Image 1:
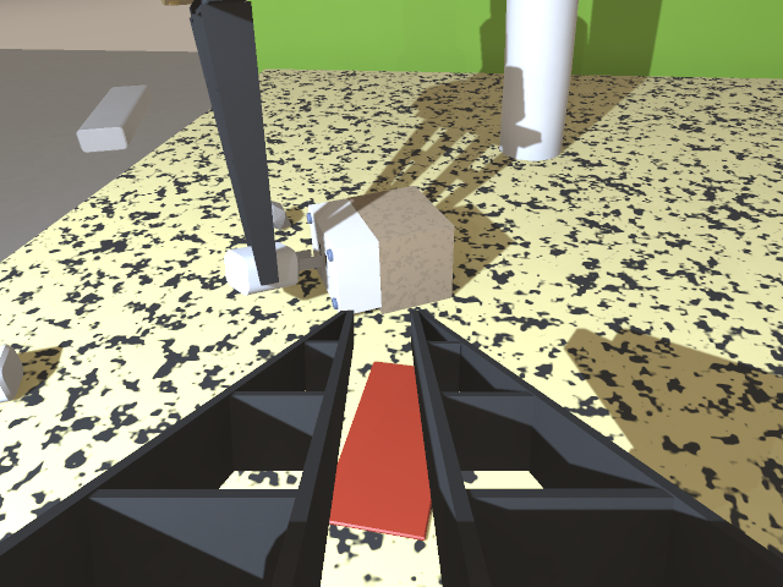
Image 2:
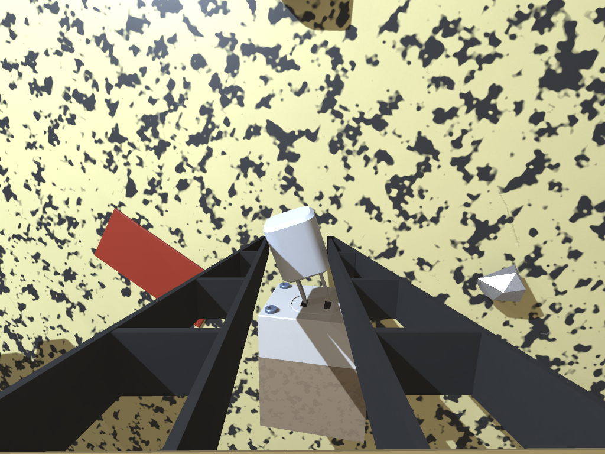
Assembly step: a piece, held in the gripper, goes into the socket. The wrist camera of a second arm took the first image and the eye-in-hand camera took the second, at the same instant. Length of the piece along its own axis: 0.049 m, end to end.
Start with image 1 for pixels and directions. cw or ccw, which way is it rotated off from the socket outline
ccw

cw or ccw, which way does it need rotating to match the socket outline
cw

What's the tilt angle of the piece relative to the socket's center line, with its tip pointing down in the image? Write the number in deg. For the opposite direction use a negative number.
+1

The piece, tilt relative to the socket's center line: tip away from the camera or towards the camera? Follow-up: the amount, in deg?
Away, 20°
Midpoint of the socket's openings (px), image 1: (323, 254)
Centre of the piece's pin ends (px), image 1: (316, 257)
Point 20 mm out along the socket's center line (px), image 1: (287, 262)
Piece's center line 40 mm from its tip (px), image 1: (250, 270)
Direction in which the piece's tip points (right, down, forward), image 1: [0.79, -0.20, 0.58]
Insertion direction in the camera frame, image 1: [0.94, -0.22, 0.27]
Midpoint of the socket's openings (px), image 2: (315, 304)
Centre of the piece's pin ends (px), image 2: (316, 297)
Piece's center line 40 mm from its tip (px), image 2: (293, 232)
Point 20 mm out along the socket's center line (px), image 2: (316, 269)
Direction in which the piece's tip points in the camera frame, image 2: [0.30, 0.89, 0.34]
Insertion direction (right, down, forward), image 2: [-0.01, 0.97, 0.22]
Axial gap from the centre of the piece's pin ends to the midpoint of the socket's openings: 3.8 mm
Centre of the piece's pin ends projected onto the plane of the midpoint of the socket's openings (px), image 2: (316, 303)
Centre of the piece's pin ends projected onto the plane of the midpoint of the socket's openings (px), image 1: (323, 256)

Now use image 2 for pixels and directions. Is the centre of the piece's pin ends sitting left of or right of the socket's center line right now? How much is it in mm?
Right, 0.1 mm
